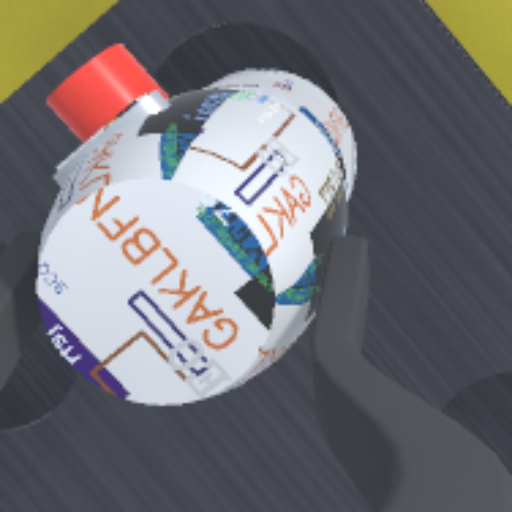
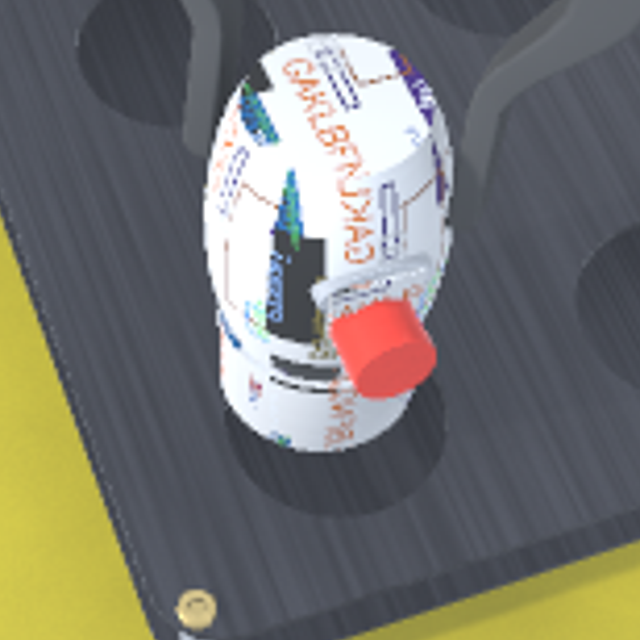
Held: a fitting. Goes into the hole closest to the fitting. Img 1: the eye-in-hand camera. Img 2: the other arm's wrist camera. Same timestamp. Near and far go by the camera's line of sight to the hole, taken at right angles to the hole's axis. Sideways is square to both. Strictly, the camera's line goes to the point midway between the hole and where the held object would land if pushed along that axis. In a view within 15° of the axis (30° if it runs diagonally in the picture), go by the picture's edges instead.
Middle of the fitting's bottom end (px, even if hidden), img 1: (267, 157)
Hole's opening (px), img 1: (240, 125)
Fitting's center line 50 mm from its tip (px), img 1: (171, 275)
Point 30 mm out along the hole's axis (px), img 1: (175, 152)
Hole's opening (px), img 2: (336, 415)
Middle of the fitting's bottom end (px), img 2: (317, 373)
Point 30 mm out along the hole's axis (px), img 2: (350, 306)
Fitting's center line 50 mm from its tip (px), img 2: (334, 134)
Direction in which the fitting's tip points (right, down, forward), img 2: [-0.03, 0.54, 0.84]
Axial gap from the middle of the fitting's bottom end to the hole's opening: 1.6 mm
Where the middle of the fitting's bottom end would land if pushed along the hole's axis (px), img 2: (316, 379)
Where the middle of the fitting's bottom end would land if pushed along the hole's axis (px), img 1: (269, 155)
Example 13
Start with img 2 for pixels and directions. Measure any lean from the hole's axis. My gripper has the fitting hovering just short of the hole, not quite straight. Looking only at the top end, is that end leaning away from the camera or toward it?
Away from the camera.
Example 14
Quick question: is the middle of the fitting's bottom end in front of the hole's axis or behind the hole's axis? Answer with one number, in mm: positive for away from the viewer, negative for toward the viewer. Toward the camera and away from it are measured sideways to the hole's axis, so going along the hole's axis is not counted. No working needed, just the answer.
5.7
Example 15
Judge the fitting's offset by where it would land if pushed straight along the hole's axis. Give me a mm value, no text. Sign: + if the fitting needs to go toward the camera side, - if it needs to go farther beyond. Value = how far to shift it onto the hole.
5.7
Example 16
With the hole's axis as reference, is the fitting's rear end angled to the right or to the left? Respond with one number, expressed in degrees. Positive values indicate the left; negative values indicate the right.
1
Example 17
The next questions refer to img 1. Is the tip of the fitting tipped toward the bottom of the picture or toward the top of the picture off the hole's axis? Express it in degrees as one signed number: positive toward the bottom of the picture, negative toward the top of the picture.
-6
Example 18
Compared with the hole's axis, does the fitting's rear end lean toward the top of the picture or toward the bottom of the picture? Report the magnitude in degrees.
Down, 6 degrees
